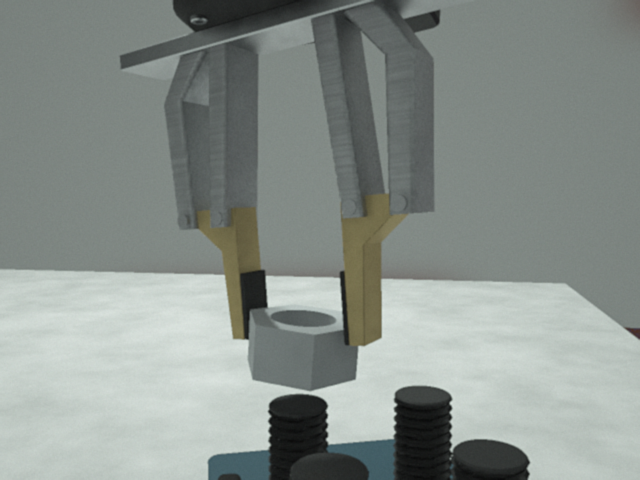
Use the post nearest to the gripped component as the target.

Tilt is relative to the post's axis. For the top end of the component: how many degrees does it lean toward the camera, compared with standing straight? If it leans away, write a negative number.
+3°
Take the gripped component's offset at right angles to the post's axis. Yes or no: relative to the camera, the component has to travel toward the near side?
No
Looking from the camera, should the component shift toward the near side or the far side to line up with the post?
Far side
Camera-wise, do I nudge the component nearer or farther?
farther
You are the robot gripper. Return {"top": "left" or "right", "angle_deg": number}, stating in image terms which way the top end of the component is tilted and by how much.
{"top": "right", "angle_deg": 4}
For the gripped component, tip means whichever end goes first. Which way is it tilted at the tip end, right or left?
left
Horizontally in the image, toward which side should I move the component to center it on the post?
The left.
